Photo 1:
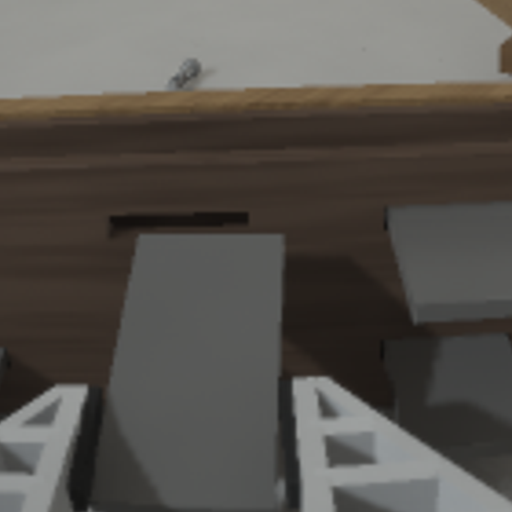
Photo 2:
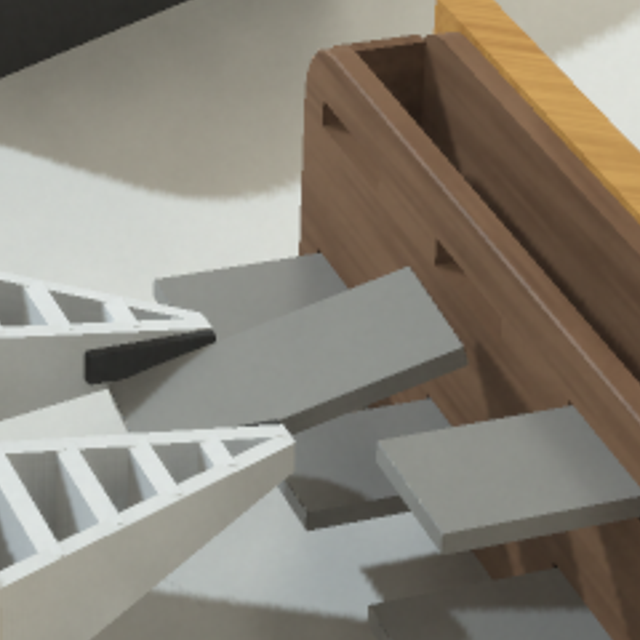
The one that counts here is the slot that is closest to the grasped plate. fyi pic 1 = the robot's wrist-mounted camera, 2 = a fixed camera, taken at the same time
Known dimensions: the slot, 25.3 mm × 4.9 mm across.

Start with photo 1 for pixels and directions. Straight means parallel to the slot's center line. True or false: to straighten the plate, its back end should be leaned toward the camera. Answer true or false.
true
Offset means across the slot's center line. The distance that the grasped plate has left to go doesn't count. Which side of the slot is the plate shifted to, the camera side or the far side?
The camera side, 2.5 mm.
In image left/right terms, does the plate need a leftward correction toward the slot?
Yes
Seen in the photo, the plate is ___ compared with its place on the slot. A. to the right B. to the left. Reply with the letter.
A
